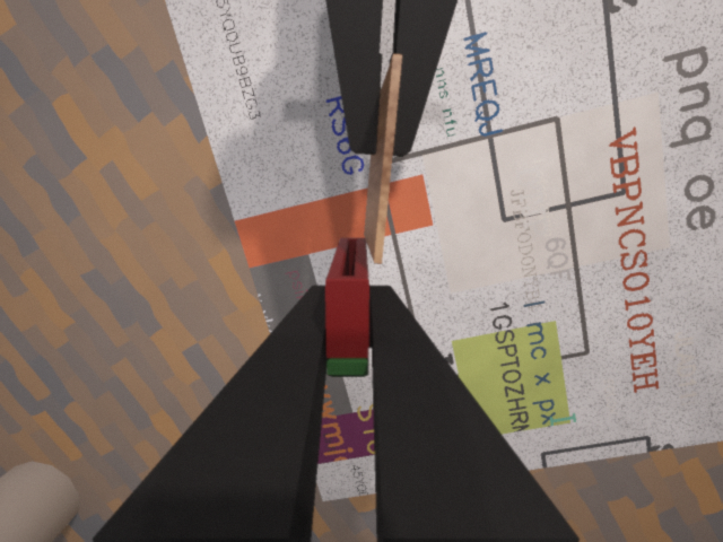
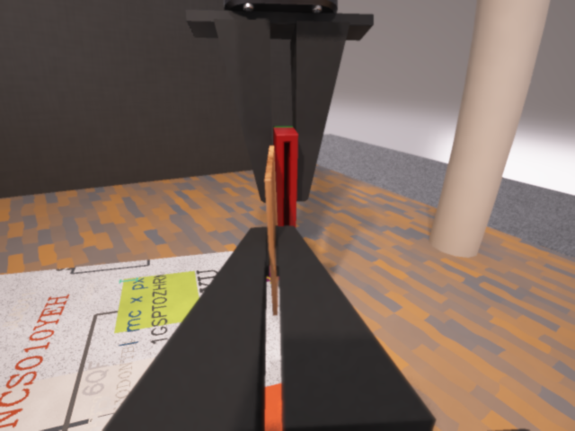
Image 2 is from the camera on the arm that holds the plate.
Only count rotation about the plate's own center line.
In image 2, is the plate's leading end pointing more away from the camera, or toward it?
Away
